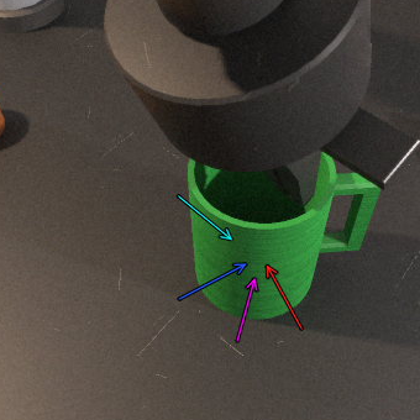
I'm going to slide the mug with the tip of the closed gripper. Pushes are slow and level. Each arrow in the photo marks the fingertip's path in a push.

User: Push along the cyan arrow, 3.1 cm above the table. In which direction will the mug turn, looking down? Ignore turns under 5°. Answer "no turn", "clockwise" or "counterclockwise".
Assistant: counterclockwise
